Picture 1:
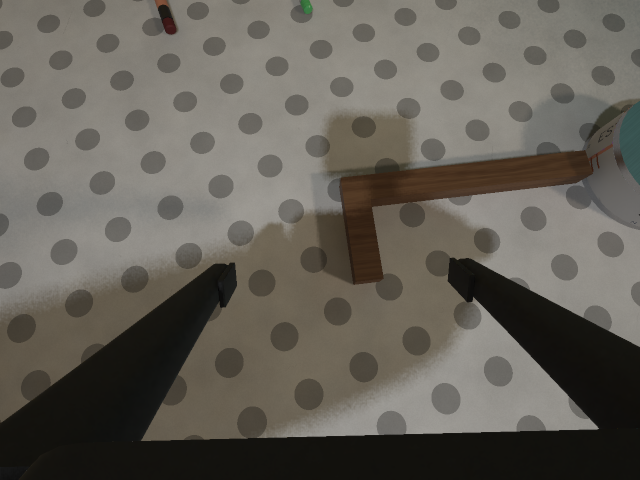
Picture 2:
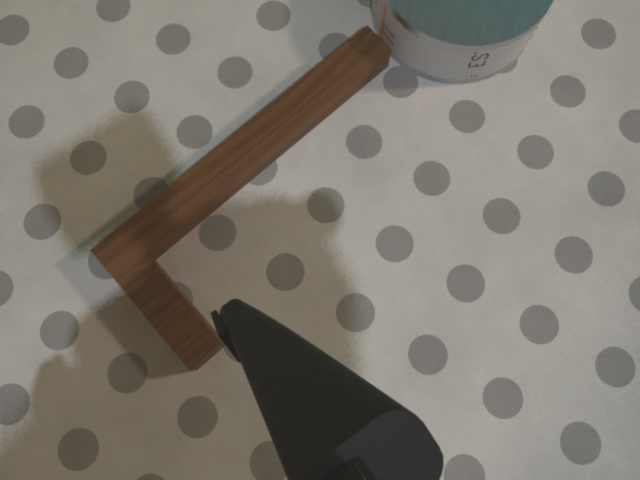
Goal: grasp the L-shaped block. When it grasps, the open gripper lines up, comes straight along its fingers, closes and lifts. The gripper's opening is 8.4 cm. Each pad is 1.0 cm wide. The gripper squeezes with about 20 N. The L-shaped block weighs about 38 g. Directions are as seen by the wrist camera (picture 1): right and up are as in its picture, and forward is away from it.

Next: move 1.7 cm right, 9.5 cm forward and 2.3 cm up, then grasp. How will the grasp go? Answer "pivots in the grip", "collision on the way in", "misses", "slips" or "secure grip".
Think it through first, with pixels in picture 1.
Open fingertips: (295, 226) and (422, 223)
Their height above the table: 0.9 cm
Way in: clear.
The fingers overlap it by 1.1 cm from their tips.
Width at the pads: 1.8 cm
Once gripped, the pads press on it head-on.
Weight: about 38 g
Center of mass: (439, 194)
The pads can hold that.
Answer: secure grip
